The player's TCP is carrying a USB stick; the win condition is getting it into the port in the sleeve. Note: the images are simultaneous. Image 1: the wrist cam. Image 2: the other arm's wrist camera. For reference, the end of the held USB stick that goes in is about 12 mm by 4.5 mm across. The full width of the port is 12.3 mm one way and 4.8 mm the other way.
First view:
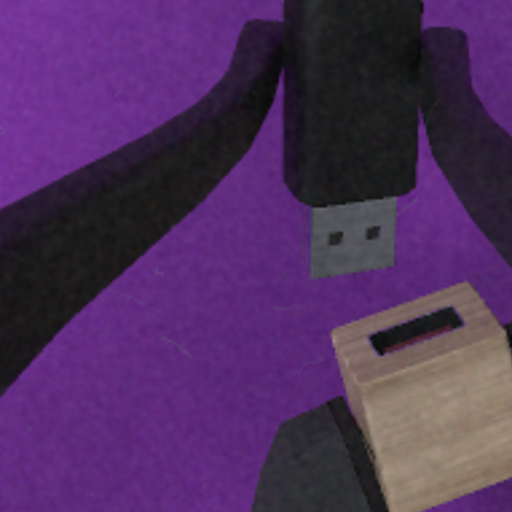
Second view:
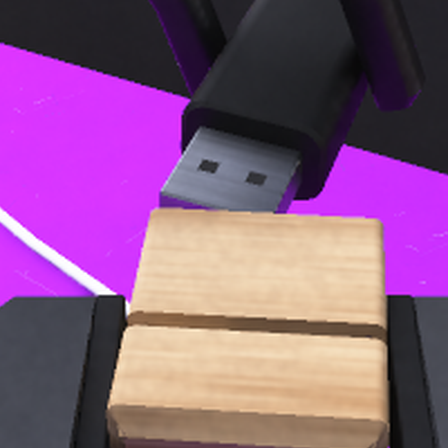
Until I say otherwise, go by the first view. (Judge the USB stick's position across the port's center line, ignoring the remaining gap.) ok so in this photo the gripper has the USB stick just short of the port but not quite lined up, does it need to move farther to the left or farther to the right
farther to the right
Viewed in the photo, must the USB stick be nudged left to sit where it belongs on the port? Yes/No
No
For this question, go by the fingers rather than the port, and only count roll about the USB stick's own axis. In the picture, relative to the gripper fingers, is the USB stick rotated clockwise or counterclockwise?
It's rotated counterclockwise.
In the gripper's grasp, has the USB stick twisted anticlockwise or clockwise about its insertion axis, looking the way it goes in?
Anticlockwise
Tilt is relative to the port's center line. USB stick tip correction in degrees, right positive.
14
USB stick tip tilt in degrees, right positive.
-14
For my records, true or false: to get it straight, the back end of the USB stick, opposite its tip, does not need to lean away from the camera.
True
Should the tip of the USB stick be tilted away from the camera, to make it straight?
Yes
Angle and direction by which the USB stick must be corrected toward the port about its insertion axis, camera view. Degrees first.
3° clockwise
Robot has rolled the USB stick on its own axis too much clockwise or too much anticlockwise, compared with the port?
anticlockwise
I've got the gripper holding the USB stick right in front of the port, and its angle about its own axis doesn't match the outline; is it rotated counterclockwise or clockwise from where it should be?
It's rotated 3° counterclockwise from where it should be.
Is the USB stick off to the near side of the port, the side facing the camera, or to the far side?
far
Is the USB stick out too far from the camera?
Yes
